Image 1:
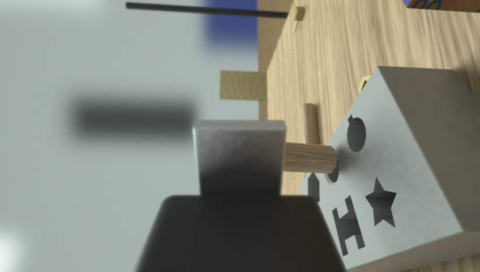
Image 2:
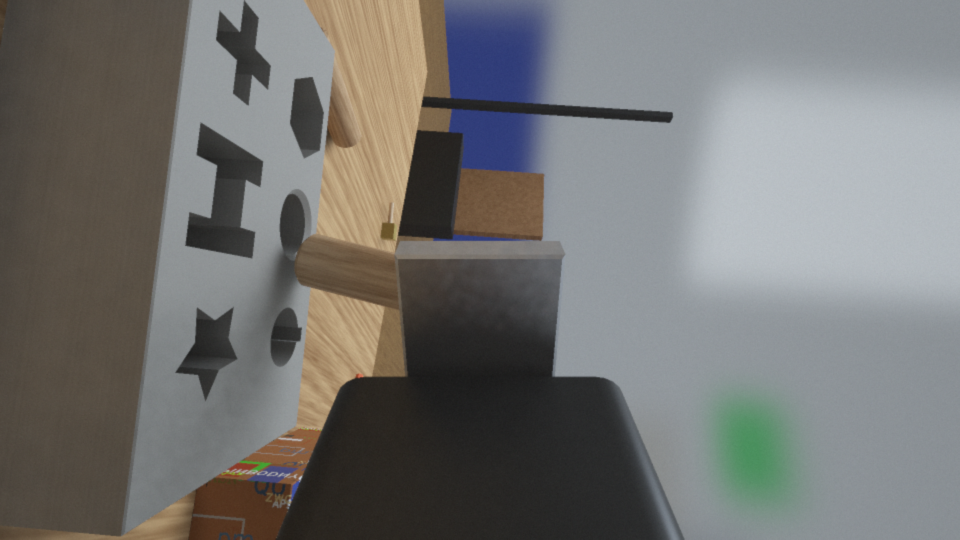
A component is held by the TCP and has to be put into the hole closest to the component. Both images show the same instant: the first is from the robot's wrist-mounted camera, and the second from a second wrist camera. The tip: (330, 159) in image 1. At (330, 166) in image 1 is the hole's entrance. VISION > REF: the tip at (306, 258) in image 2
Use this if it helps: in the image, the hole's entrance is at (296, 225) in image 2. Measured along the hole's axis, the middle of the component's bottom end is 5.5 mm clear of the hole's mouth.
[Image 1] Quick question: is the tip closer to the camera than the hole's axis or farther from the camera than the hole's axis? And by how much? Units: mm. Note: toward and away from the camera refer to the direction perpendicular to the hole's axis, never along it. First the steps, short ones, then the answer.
Image 1: tip at (330, 159), hole at (330, 166)
Image 2: tip at (306, 258), hole at (296, 225)
Let g be the gap along the axis, d the offset away from image 1's camera, and s the offset downward in image 1
s ≈ -5.6 mm
In image 1 it looks 0.1 mm out along the axis: 0.91 g + 0.41 d + 0.01 s = 0.1
In image 2 it looks 12.8 mm across the axis (down is positive): -0.79 d - 0.61 s = 12.8
Solving: g = 5.5 mm, d = -11.9 mm
Answer: Closer, 11.9 mm
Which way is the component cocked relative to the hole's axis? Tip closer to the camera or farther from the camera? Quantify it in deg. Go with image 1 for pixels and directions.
Farther, 10 degrees
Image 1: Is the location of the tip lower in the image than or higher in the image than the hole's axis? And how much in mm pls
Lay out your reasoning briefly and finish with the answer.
Tip at (330, 159), hole at (330, 166)
Gap along the axis ≈ 5.5 mm
Pushed straight in, it lands at (337, 159)
Its miss has a component of 7.3 px up in the image
Scale that way ≈ 1.3 px/mm
Offset = 7.3 / 1.3 = 5.6 mm
Answer: Higher, 5.6 mm
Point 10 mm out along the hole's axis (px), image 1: (318, 166)
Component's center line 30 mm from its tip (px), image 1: (293, 157)
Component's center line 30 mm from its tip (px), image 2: (378, 276)
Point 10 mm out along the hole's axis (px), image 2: (321, 227)
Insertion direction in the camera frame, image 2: [-1.00, -0.07, 0.03]
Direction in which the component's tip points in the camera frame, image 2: [-0.97, -0.24, 0.09]
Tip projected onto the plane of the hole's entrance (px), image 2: (292, 257)
